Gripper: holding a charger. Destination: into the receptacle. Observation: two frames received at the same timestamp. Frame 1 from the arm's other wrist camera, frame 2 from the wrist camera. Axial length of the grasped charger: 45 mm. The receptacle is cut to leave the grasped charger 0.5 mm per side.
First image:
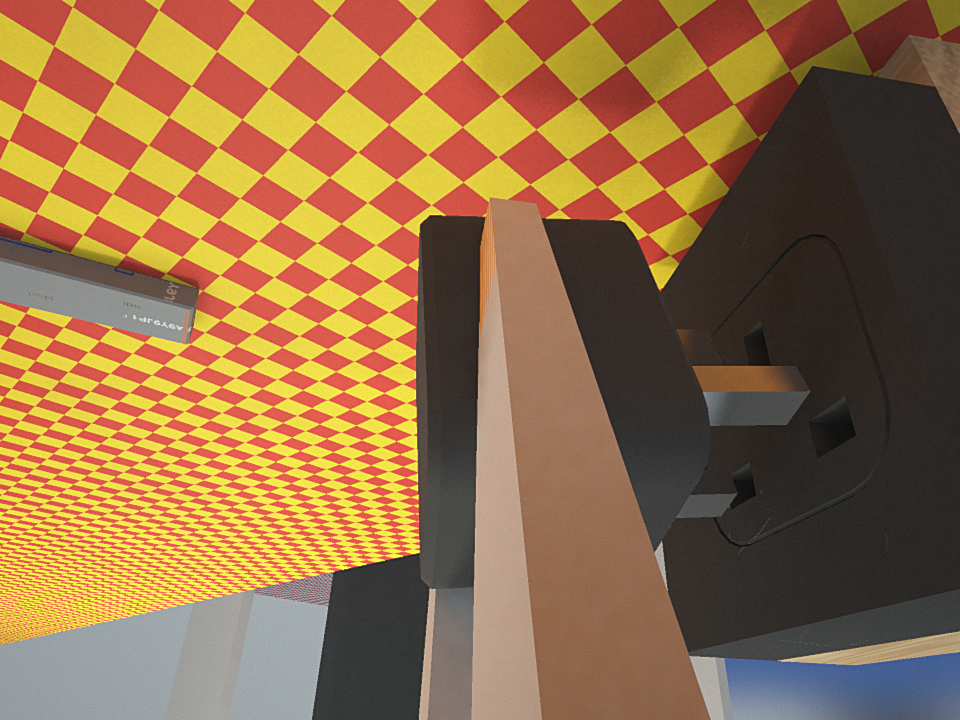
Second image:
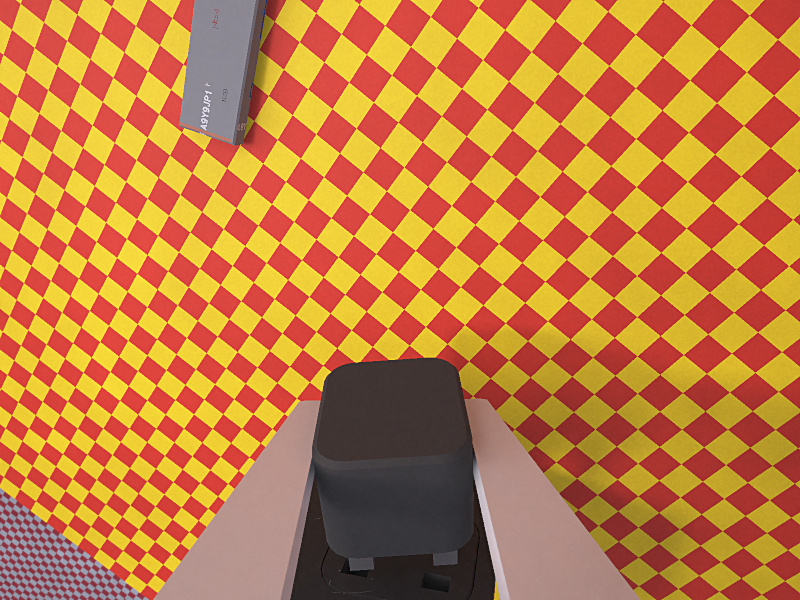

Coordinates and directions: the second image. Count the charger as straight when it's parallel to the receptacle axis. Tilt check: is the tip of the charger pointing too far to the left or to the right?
right
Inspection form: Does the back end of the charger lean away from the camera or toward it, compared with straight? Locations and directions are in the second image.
The back end leans 5° toward the camera.
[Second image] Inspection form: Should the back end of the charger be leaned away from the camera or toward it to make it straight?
The back end should be leaned 5° away from the camera.
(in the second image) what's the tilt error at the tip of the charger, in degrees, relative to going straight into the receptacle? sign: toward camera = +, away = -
-5°
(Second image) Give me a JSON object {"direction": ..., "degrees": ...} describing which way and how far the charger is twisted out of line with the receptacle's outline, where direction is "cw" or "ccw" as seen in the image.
{"direction": "ccw", "degrees": 14}
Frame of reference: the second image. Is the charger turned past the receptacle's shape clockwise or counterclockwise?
counterclockwise
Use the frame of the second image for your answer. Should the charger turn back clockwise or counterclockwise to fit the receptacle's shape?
clockwise
